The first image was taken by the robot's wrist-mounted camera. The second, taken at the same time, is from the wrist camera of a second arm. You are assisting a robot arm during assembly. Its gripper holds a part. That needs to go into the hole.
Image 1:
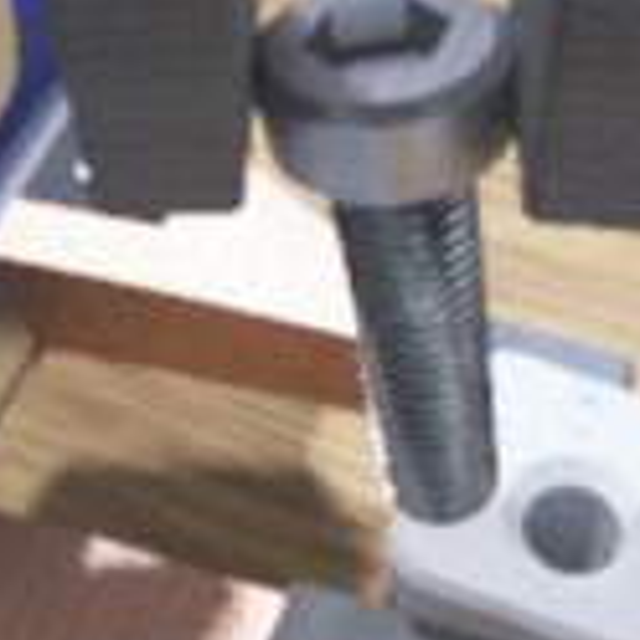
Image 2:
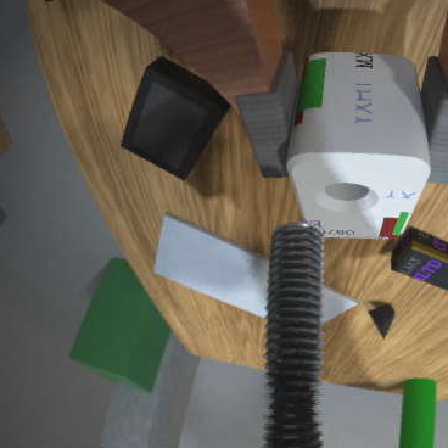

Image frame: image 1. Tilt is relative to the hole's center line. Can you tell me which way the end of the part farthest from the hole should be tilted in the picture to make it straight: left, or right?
Right
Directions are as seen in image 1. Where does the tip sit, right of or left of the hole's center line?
Left
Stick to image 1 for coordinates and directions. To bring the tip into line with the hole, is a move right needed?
Yes
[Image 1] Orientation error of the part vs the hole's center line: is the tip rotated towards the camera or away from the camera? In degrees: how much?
4.0° towards
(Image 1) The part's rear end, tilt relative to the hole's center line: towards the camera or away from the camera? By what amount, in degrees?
4.0° away
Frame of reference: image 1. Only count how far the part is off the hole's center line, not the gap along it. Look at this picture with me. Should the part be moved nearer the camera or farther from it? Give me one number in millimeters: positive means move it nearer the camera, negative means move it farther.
-5.9 mm
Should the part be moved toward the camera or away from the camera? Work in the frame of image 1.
away from the camera
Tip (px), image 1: x=443, y=481
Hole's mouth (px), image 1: x=576, y=519
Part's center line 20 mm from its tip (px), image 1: x=416, y=284
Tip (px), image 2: x=297, y=235
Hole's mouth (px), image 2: x=346, y=199
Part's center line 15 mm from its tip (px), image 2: x=293, y=335
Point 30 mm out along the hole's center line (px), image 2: x=340, y=365
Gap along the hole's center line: 0.0112 m
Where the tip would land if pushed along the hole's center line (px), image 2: x=303, y=171
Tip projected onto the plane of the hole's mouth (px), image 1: x=432, y=550
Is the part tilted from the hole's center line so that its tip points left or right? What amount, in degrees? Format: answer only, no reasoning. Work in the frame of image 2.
2.2° left
